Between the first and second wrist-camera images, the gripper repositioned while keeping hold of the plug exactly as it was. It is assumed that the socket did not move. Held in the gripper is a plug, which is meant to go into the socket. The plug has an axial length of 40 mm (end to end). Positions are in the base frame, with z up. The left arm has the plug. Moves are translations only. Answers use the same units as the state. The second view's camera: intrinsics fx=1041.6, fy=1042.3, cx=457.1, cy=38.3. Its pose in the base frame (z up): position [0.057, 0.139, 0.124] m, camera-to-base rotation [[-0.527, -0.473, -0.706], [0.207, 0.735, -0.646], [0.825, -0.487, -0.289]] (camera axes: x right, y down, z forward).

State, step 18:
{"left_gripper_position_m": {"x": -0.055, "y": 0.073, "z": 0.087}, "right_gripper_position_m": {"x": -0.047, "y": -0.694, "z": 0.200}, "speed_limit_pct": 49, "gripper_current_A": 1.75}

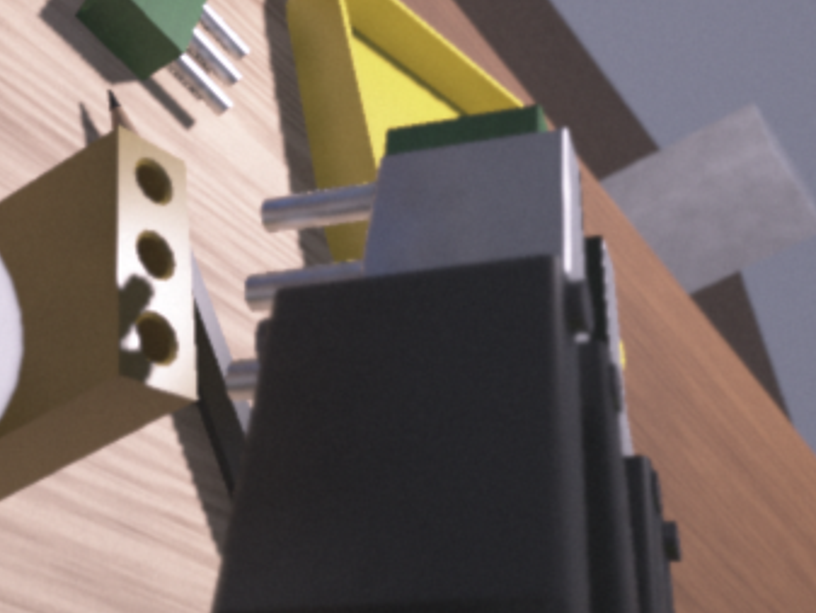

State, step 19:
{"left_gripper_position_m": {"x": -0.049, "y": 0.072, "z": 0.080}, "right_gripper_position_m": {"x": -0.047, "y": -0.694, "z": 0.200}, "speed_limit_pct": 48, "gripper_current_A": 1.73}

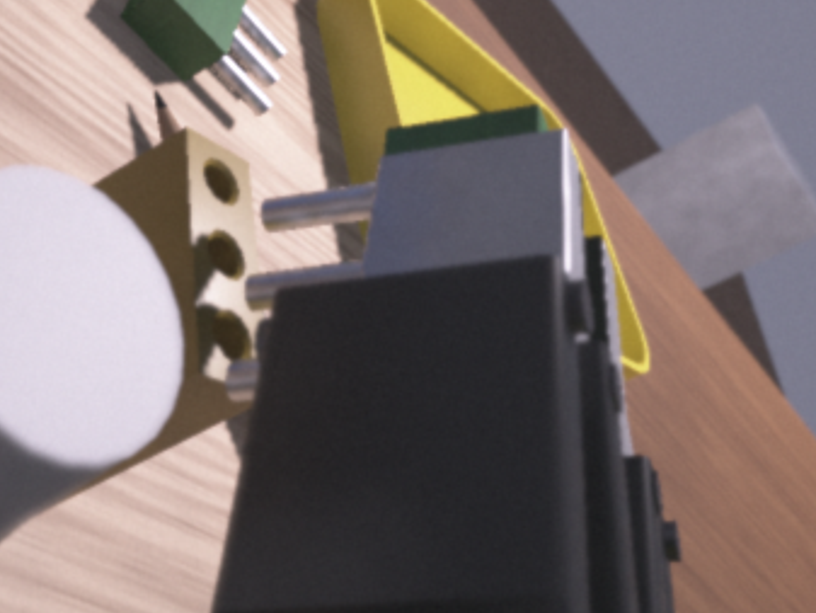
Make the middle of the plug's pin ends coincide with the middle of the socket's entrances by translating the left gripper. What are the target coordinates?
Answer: {"x": -0.049, "y": 0.064, "z": 0.076}
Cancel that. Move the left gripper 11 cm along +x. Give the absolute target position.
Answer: {"x": 0.061, "y": 0.072, "z": 0.080}
